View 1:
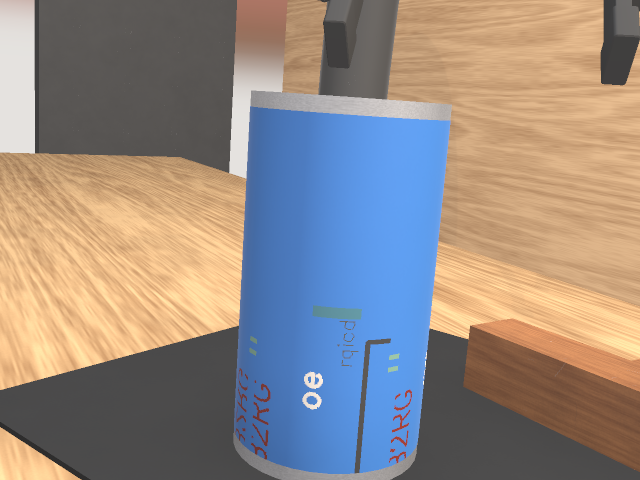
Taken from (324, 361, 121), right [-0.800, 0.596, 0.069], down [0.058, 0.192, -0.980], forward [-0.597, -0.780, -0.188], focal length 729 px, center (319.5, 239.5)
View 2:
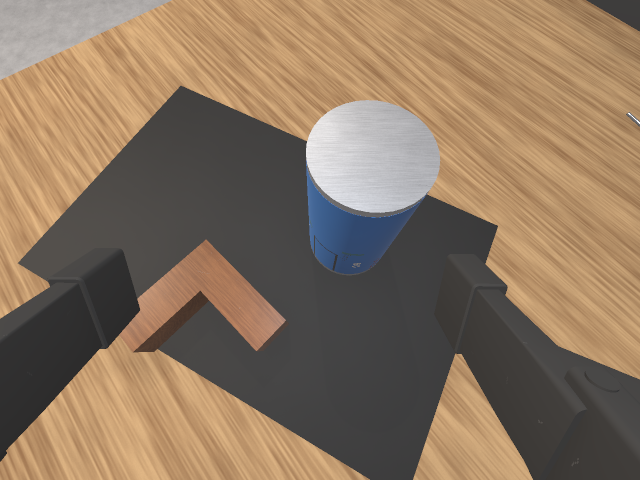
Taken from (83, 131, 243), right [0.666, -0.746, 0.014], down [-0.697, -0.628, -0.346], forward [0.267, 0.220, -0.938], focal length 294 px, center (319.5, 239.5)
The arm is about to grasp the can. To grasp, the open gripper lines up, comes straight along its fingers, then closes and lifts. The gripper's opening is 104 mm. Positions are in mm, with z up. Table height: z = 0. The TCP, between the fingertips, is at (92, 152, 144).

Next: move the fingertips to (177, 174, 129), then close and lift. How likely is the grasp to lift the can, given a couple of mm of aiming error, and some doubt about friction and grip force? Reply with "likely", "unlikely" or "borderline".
likely

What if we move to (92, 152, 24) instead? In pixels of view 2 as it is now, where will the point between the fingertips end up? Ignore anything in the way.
(302, 318)

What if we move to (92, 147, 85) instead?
(303, 313)

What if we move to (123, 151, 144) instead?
(348, 223)

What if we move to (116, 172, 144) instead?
(293, 201)

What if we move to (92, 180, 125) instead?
(242, 248)

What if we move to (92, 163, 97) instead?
(279, 288)

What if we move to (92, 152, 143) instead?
(287, 284)

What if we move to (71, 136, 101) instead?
(288, 363)
